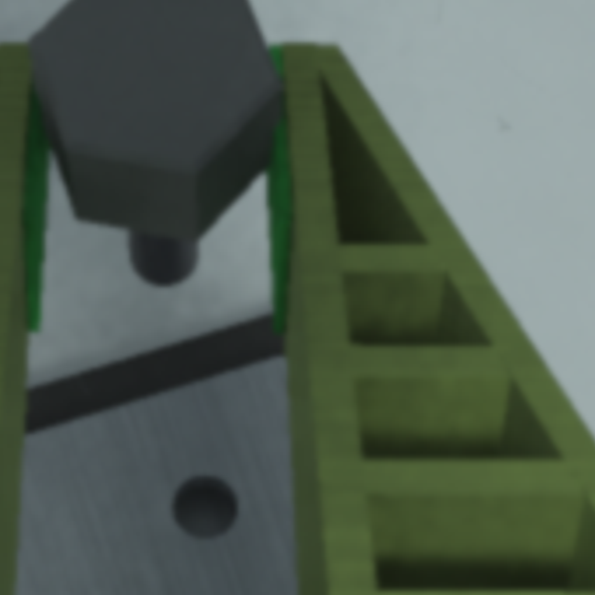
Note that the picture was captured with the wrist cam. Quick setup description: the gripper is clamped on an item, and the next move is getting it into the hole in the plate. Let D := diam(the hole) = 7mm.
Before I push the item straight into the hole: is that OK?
No. Shift the item 5 mm right and 1 mm away from the camera. Then push it straight in.
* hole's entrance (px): x=205, y=506
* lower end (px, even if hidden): x=164, y=256
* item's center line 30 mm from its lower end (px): x=155, y=78
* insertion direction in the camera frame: [0.01, 0.42, 0.91]
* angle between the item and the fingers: 66 deg
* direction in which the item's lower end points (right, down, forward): [0.03, 0.42, 0.91]
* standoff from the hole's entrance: 69 mm
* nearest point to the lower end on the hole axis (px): x=223, y=251
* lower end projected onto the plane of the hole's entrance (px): x=162, y=511
